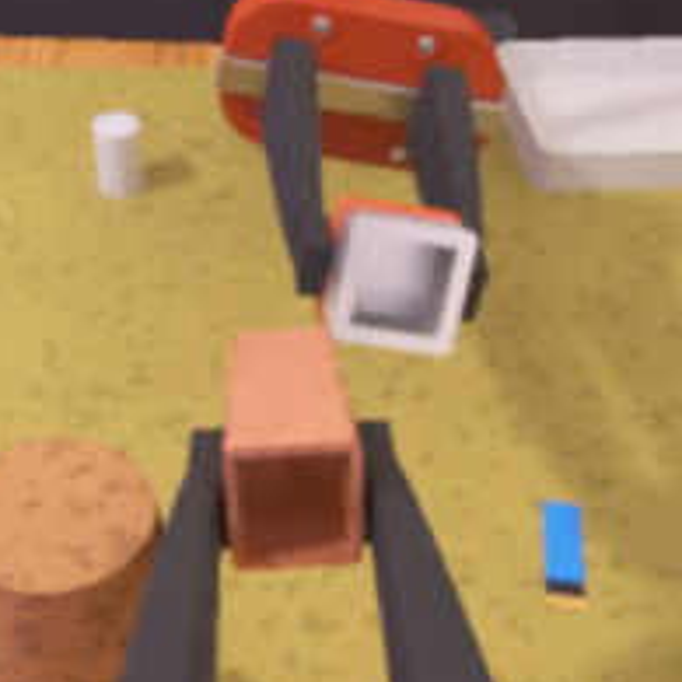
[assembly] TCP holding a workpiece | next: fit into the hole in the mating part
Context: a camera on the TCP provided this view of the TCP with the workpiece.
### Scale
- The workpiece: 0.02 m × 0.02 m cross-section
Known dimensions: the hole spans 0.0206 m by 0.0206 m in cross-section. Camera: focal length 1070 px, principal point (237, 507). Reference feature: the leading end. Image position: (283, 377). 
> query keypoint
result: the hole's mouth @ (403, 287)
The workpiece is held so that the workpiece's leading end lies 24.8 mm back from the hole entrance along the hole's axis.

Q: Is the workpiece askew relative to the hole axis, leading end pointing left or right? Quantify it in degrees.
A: Right, 2 degrees

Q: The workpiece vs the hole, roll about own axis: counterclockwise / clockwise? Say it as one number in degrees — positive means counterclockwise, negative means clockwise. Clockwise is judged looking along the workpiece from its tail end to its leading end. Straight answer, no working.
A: 13

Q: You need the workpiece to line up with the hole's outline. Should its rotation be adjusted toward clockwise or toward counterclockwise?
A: It should be adjusted toward clockwise.

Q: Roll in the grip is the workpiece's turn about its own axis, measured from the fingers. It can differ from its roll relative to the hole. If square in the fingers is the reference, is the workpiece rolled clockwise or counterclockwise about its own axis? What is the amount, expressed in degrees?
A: 0 degrees

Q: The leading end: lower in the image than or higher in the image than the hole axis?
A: Lower

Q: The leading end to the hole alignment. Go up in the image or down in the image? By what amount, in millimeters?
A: Up, 13.7 mm

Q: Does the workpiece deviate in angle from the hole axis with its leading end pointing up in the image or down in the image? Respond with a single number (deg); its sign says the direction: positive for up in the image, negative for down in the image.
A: 1

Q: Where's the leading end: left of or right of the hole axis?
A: Left

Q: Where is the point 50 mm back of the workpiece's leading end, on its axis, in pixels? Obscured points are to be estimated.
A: (291, 466)

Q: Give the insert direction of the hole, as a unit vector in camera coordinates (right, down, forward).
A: [-0.02, -0.38, 0.93]

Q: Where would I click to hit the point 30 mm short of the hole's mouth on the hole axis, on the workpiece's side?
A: (428, 315)

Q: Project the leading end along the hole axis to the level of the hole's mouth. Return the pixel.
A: (277, 348)
